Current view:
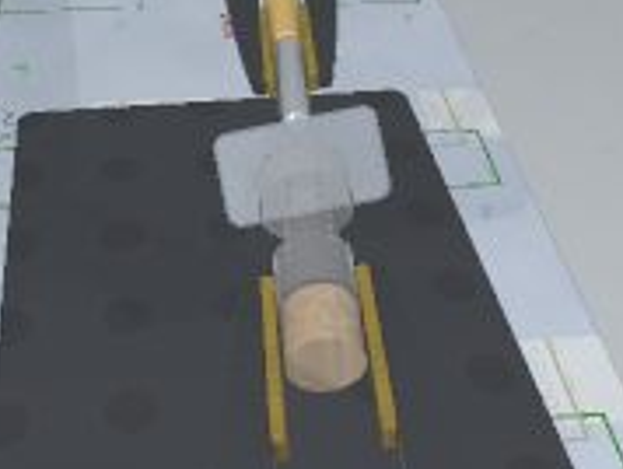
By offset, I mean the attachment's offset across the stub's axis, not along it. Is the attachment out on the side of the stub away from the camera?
No
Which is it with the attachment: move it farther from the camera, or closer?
Move it farther from the camera, 9 mm.
